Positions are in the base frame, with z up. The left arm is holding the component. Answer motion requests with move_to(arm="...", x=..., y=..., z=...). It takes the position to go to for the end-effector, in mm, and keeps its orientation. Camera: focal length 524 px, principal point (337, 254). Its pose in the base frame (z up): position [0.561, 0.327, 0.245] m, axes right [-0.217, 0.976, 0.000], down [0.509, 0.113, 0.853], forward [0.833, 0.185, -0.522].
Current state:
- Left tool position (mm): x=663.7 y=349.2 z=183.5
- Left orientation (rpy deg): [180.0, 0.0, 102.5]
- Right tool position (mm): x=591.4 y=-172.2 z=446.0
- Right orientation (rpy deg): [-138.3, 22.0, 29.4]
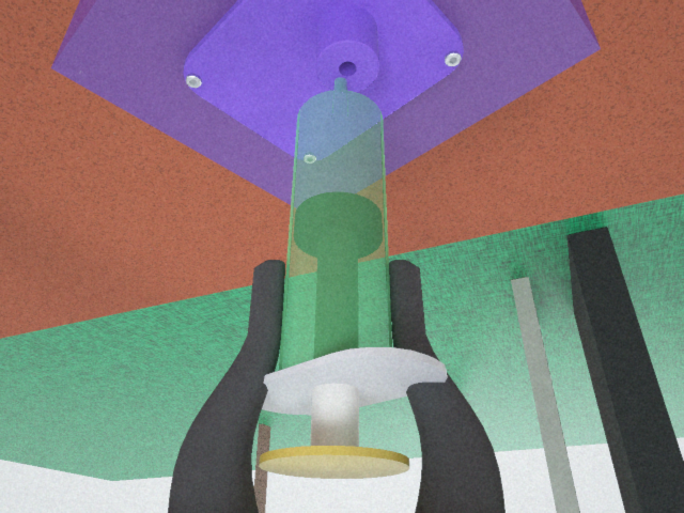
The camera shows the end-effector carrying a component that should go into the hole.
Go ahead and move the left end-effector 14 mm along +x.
move_to(arm="left", x=677.7, y=349.2, z=183.5)
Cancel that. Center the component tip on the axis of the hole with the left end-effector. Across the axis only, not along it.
move_to(arm="left", x=660.3, y=350.5, z=183.5)
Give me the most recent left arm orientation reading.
[180.0, 0.0, 102.5]
